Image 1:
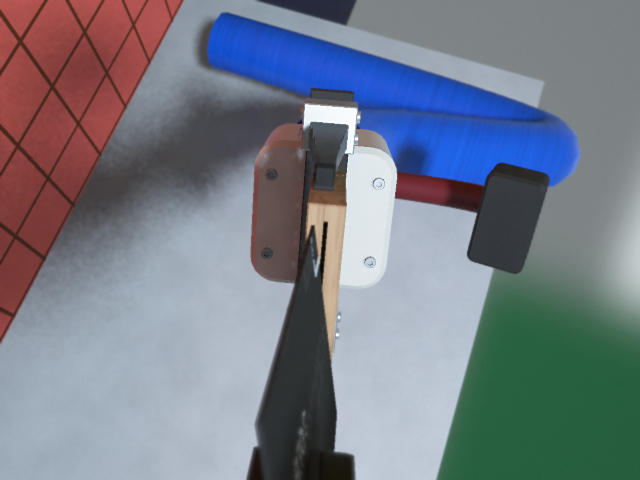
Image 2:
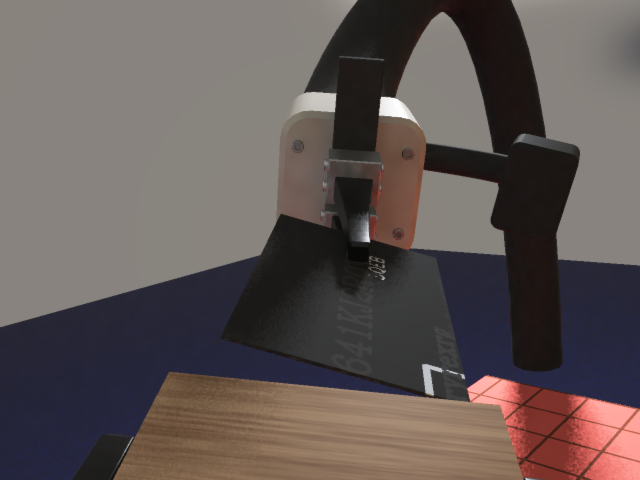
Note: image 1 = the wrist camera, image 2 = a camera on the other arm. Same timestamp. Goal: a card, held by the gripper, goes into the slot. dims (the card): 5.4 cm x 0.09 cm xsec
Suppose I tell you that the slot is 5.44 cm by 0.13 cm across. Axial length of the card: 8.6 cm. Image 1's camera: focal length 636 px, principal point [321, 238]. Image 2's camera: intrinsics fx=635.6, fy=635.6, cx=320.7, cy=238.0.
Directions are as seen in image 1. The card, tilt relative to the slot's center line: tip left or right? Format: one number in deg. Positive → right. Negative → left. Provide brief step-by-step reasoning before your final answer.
Tip at [324, 323]
50 mm back along its center line: [309, 438]
If it were straight, that would be at [318, 442]
The difference has a component of 9.9 px left
At about 5.37 px/mm, that's 9.9 / 5.37 = 1.8 mm
Its rear end leans asin(1.8 / 50) = 2° that way, so its tip points right
Answer: 2
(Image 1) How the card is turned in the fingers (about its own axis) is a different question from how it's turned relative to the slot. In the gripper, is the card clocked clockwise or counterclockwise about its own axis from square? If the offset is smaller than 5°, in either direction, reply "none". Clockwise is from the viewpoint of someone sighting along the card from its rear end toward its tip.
counterclockwise
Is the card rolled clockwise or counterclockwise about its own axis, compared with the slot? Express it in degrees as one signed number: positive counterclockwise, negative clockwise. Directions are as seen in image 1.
11
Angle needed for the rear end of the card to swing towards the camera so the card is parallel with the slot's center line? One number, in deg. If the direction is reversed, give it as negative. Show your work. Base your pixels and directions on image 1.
Tip at [324, 323]
50 mm back along its center line: [309, 438]
If it were straight, that would be at [318, 442]
The difference has a component of 3.7 px towards the camera
At about 4.54 px/mm, that's 3.7 / 4.54 = 0.8 mm
Its rear end leans asin(0.8 / 50) = 1° that way, so its tip points away from the camera
Answer: -1
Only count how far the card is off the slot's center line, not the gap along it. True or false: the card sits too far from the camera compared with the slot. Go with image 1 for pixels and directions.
False
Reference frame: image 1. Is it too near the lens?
Yes
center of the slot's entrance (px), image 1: [317, 314]
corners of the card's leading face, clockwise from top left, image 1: [311, 230], [315, 229], [336, 408], [333, 409]
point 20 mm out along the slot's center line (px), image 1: [315, 349]
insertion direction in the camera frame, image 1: [0.03, -0.32, 0.95]
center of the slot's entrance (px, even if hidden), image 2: [331, 409]
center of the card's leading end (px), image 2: [346, 372]
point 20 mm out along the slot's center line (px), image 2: [336, 354]
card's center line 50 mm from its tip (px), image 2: [354, 278]
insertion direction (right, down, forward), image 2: [-0.07, 0.37, -0.93]
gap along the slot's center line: 9.9 mm
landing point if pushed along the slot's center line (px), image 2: [344, 401]
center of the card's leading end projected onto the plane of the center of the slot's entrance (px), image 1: [325, 307]
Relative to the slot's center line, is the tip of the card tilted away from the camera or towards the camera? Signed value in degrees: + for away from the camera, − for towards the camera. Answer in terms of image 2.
-2
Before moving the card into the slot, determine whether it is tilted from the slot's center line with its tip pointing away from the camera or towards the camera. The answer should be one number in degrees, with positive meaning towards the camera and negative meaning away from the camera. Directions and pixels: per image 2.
2
